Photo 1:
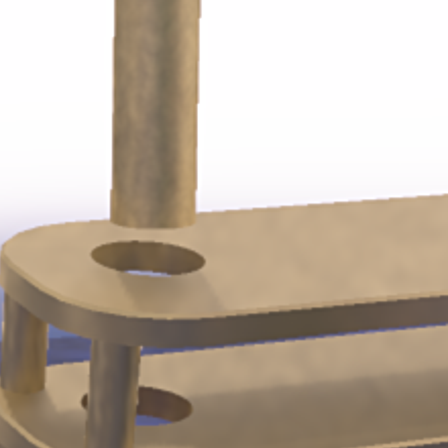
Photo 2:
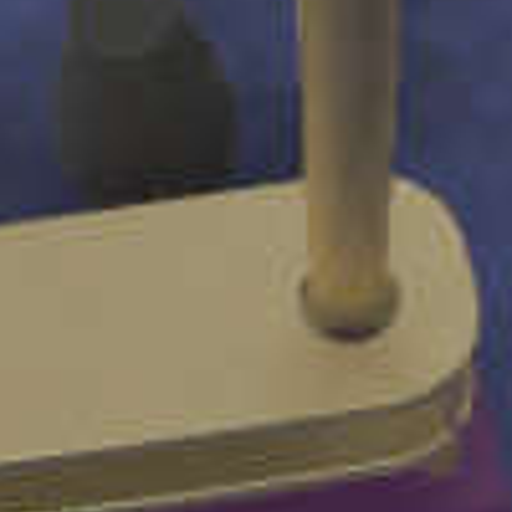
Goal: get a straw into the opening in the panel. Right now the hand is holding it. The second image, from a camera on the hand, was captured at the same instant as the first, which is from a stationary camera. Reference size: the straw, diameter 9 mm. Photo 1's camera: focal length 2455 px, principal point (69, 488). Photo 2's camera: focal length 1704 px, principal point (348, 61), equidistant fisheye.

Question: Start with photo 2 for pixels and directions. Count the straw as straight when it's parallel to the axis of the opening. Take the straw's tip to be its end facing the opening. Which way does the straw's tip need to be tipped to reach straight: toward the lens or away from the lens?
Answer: Toward the lens, by 6.2°.
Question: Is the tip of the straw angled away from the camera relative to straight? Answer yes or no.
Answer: yes
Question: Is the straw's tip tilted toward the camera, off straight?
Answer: No.
